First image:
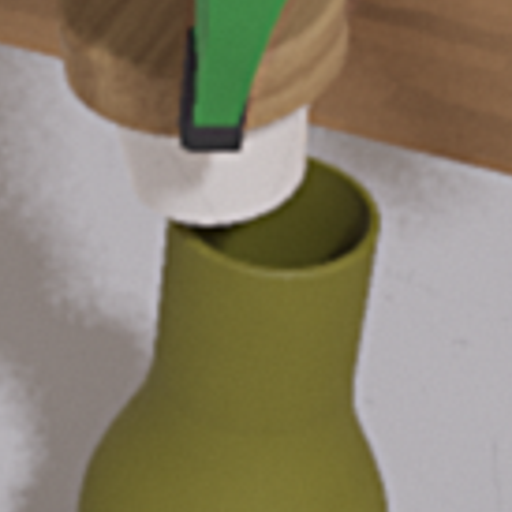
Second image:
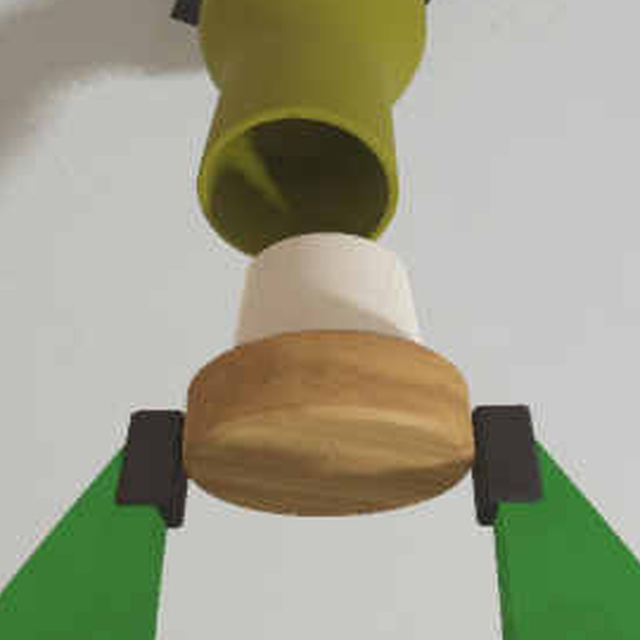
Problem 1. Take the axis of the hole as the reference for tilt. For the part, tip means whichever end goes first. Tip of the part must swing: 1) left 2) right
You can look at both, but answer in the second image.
2

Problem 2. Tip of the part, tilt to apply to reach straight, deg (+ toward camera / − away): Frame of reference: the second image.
-10°

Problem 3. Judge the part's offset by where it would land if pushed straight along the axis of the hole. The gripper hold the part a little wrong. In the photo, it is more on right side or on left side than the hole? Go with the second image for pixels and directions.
Right side

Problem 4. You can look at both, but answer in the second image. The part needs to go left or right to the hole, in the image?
Left

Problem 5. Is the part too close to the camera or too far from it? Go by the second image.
Too far
